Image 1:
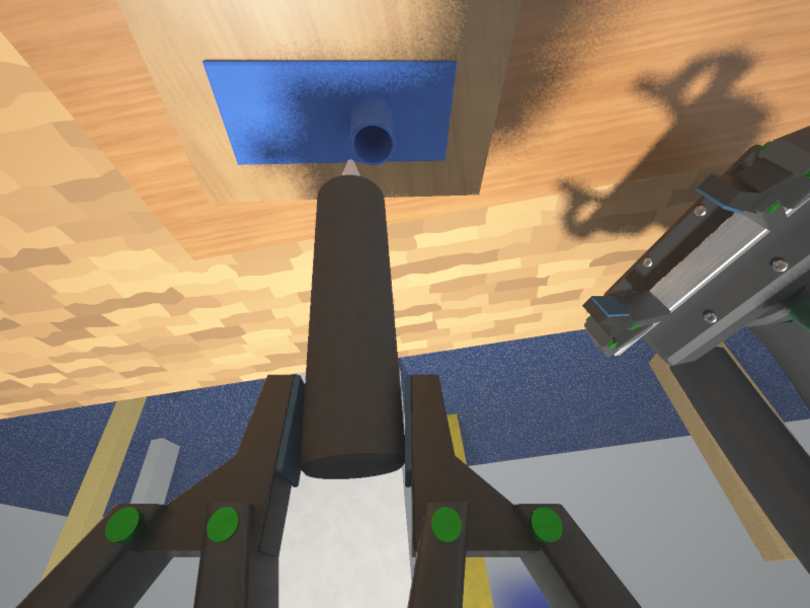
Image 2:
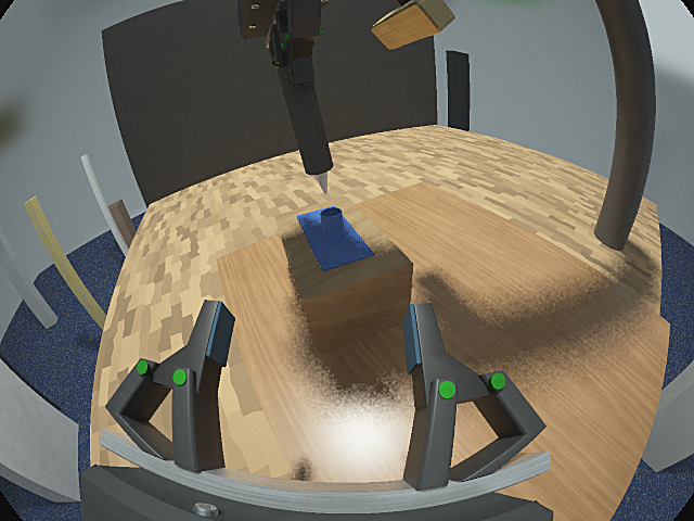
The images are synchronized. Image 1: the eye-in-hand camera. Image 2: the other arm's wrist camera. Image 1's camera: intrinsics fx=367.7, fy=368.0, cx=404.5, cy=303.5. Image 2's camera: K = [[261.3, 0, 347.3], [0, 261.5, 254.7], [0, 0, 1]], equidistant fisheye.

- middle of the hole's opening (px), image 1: [373, 145]
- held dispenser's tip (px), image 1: [350, 162]
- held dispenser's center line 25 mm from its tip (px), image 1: [351, 214]
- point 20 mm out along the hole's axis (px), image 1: [375, 176]
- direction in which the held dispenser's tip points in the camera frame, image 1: [-0.09, -0.83, 0.55]
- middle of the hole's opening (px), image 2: [330, 212]
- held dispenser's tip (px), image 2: [326, 193]
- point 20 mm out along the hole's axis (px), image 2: [327, 187]
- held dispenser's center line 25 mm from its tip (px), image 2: [317, 162]
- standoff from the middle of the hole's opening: 12 mm
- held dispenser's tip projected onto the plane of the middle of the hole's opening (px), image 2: [328, 208]
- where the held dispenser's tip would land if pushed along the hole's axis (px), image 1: [350, 144]
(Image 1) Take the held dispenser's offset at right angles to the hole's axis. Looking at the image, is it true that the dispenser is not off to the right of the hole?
Yes
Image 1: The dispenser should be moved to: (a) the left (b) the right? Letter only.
b
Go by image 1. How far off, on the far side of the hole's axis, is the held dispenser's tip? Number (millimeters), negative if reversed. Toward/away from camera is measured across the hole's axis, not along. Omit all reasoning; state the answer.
0
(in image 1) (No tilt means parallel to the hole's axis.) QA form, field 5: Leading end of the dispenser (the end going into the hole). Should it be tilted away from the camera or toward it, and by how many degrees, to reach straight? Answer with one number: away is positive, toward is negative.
6°
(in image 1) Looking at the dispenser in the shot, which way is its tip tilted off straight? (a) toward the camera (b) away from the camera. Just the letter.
a
